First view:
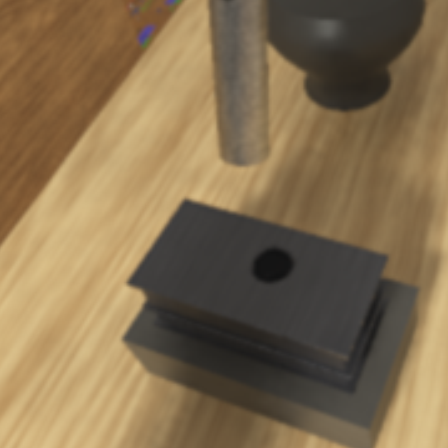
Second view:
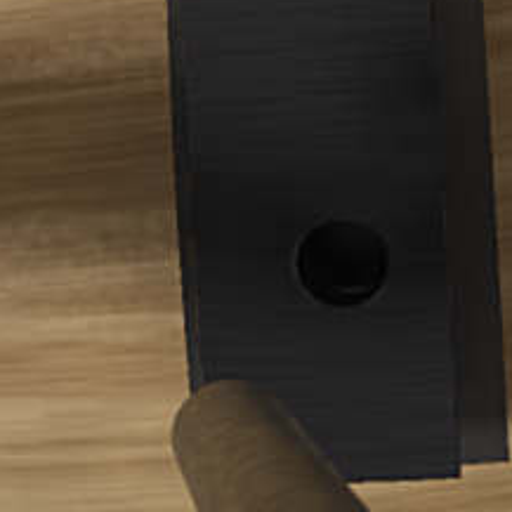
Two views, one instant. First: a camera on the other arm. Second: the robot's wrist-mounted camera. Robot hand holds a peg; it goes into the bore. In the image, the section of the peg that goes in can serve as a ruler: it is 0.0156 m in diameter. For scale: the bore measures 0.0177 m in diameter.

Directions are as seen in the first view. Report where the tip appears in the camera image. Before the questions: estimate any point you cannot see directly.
[244, 154]
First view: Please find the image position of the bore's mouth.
[272, 263]
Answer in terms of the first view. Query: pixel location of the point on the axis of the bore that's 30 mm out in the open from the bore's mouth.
[259, 221]
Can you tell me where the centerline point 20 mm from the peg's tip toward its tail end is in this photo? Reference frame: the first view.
[241, 93]
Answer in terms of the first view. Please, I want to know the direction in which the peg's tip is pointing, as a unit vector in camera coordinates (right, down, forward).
[-0.06, 0.81, 0.58]
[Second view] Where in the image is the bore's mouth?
[341, 264]
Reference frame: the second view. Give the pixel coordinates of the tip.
[232, 436]
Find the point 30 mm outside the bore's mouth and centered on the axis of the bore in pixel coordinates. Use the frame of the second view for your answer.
[328, 295]
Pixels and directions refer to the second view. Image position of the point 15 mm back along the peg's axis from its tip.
[254, 474]
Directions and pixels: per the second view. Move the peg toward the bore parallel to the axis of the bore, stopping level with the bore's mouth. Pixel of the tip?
[300, 309]
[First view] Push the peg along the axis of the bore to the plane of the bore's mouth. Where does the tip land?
[282, 285]
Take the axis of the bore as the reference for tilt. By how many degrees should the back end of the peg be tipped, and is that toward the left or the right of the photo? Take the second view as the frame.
19.1°, toward the left.
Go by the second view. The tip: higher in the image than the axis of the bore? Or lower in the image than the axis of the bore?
Lower
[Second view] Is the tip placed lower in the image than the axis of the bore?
Yes
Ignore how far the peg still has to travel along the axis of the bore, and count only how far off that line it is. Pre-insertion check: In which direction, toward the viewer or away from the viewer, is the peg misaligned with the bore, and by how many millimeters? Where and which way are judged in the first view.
Toward the viewer, 12 mm
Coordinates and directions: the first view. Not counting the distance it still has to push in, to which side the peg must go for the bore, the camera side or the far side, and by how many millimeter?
To the far side, 12 mm.
